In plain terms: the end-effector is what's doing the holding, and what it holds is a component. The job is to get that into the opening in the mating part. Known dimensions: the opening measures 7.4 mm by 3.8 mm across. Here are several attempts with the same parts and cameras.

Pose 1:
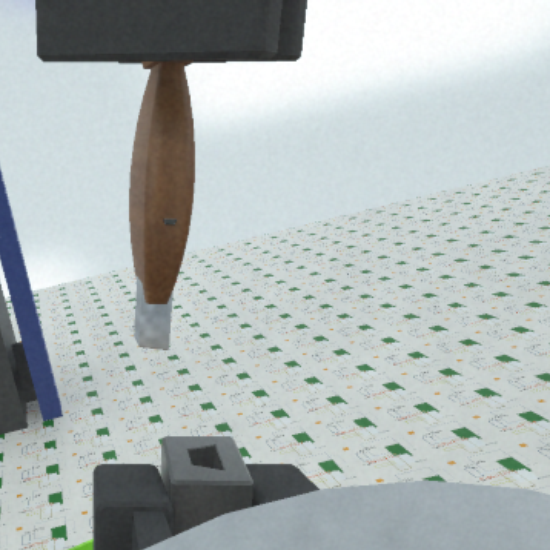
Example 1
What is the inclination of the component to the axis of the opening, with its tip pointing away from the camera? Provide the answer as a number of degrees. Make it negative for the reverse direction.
-0.4
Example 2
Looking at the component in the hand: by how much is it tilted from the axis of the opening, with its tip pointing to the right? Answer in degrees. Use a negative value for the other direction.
-1.7
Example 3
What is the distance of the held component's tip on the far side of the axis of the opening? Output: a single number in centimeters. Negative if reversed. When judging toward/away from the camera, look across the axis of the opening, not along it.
-0.78
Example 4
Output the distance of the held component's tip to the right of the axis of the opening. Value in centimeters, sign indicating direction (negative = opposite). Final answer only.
-0.72

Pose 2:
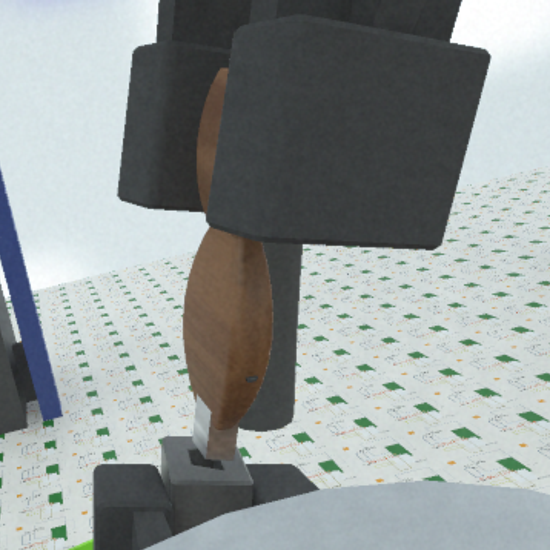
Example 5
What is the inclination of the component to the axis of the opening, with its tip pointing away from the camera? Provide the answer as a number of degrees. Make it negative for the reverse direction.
12.1
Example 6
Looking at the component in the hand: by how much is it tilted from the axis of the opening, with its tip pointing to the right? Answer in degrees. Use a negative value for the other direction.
-2.4
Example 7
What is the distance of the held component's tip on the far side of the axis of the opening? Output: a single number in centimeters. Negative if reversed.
-0.34
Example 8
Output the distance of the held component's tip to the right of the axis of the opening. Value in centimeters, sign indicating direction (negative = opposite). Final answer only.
0.06

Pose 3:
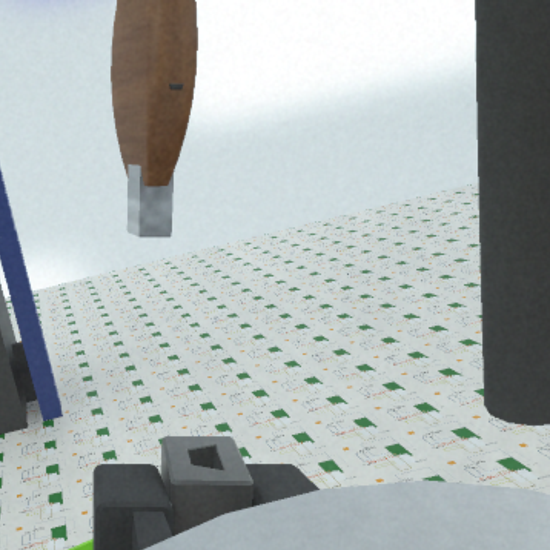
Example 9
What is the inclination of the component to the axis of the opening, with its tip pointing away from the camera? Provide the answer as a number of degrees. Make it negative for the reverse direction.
0.0
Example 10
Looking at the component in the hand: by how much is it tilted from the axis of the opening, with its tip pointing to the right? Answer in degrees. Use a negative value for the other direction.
0.0
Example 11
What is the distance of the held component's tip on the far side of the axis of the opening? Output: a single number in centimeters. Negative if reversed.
-0.80
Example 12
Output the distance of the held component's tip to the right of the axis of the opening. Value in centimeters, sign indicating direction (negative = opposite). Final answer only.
-0.79

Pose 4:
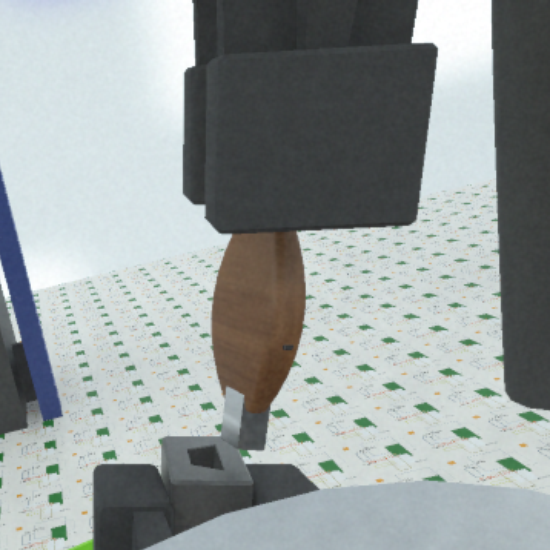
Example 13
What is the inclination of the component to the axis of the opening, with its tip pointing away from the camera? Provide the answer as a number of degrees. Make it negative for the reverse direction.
-3.9
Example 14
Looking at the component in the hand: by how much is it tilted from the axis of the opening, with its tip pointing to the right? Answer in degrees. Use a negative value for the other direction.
-2.5
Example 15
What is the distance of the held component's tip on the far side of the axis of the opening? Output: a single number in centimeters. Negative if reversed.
-0.05
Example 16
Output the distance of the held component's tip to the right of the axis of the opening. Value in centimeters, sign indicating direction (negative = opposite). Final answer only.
0.42

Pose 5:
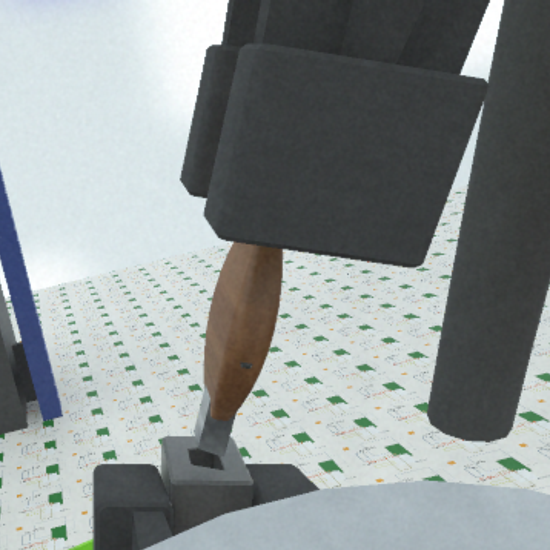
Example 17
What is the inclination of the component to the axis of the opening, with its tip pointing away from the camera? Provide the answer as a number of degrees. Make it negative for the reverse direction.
4.9
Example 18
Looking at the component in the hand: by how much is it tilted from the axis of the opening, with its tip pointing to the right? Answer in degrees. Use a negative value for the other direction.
-9.6
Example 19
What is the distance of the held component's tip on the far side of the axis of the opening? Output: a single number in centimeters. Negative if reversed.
-0.13
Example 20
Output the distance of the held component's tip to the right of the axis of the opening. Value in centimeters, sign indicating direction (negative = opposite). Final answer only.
0.02

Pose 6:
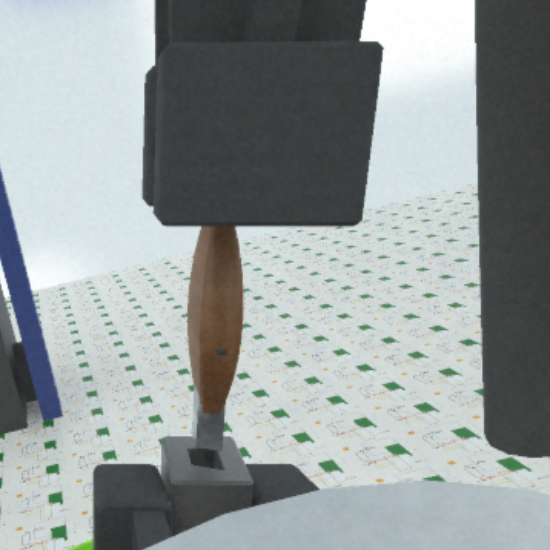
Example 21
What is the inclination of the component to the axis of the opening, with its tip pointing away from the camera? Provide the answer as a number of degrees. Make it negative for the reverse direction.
0.0
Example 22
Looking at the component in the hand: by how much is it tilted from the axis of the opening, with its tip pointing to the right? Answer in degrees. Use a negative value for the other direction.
0.0
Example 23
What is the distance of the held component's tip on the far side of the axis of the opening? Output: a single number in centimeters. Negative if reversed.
0.00
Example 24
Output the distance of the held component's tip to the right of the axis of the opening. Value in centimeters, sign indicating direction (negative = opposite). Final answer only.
0.00

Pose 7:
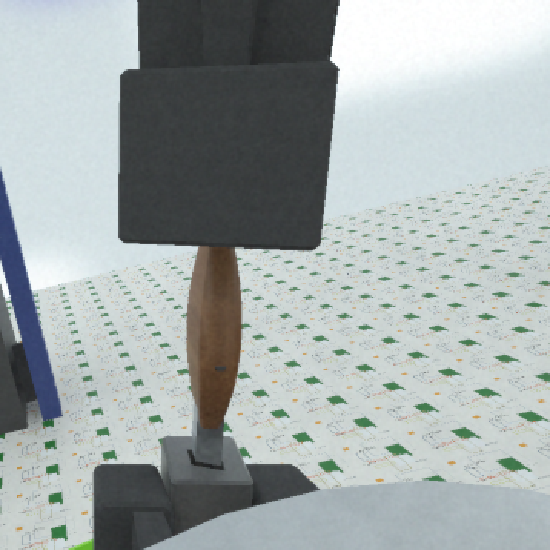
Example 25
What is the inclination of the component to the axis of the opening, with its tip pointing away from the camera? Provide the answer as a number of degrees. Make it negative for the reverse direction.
0.1
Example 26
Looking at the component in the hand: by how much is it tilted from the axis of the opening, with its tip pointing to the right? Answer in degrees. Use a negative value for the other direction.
0.1
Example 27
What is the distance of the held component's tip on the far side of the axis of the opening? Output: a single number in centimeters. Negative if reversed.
-0.02

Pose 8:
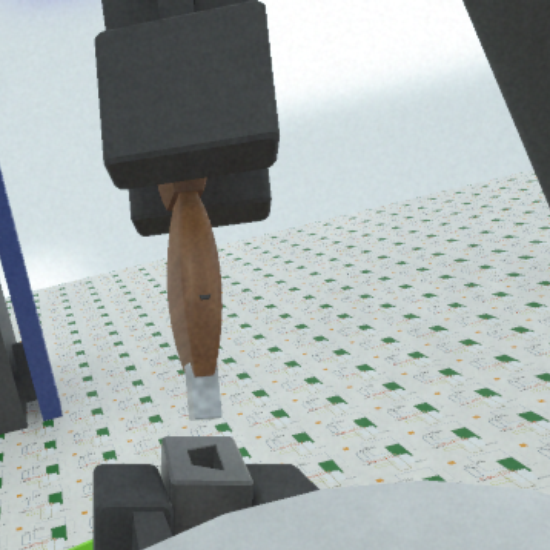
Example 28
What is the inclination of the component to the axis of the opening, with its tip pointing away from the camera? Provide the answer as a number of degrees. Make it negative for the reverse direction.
-24.6
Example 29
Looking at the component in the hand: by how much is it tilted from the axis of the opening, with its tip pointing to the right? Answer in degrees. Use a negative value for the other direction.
8.4
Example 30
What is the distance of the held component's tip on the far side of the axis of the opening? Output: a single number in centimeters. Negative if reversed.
-0.14
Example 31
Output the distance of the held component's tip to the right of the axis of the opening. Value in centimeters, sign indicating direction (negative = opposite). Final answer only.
-0.03
